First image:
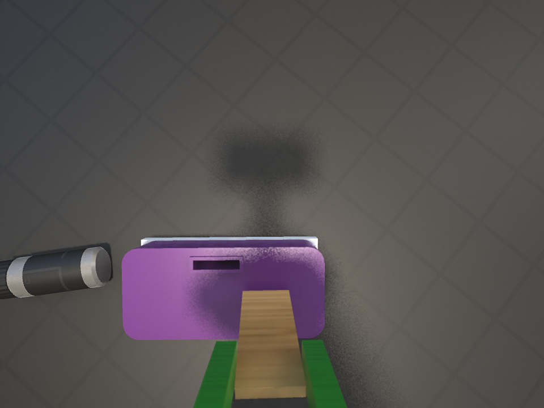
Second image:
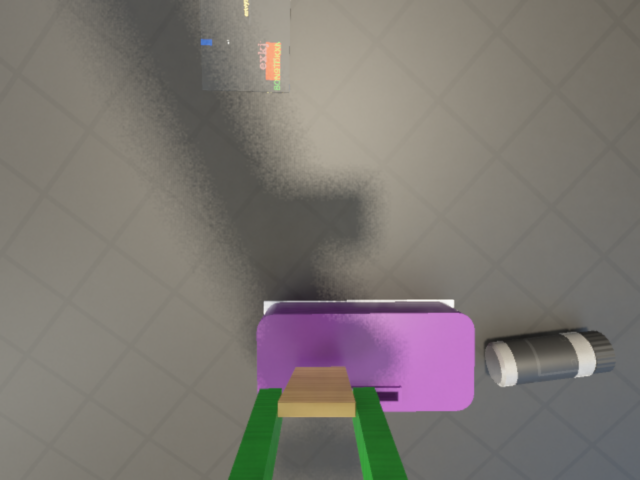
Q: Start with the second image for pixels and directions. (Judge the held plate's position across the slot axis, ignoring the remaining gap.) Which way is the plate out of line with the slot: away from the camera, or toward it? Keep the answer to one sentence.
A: It is out of line toward the camera.
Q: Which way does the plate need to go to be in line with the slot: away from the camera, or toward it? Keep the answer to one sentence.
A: It needs to go away from the camera.
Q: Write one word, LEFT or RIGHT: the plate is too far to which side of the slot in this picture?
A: LEFT
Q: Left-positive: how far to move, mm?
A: -27.7 mm
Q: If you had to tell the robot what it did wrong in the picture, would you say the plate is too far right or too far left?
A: I'd say it's too far left.
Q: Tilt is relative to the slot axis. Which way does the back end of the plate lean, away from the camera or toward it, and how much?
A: Toward the camera, 12 degrees.
